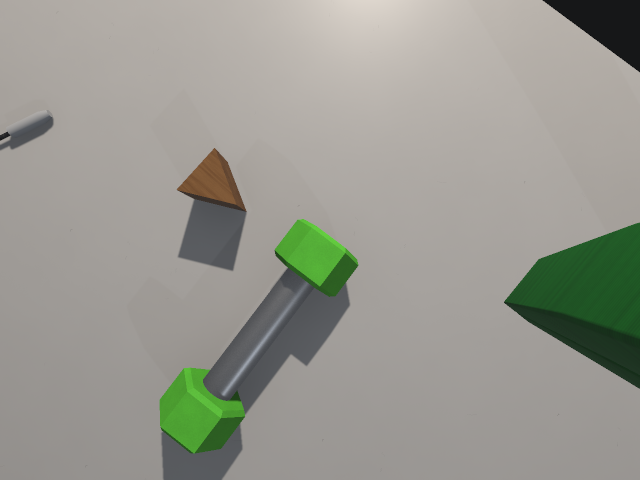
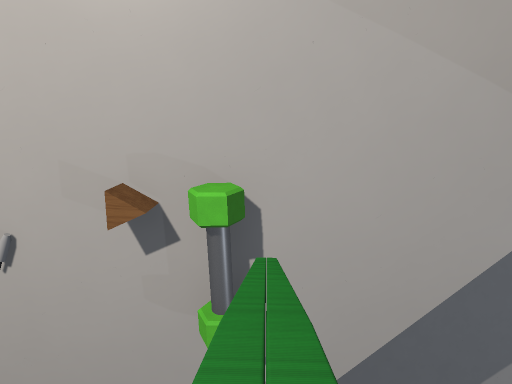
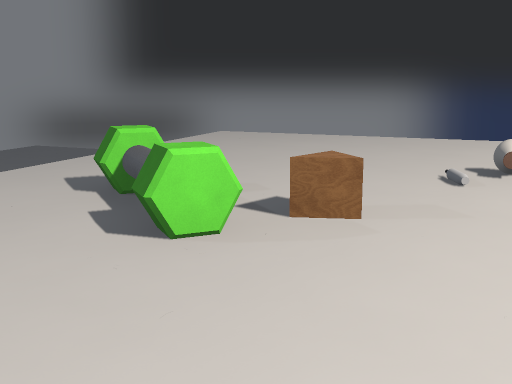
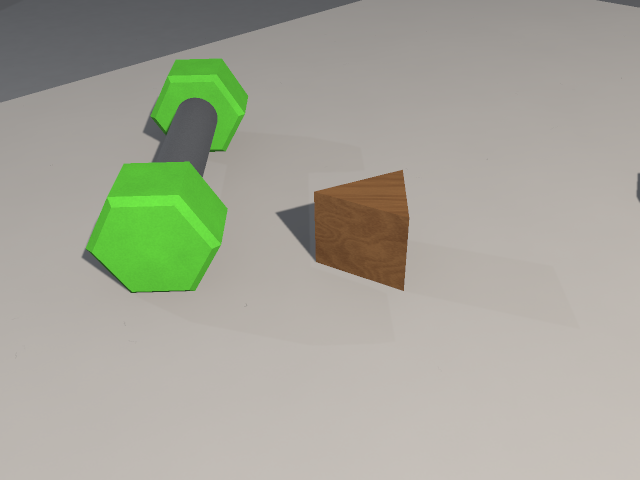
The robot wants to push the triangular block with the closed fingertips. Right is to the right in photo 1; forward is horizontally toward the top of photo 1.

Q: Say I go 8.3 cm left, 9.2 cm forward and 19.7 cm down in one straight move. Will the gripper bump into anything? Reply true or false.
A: false
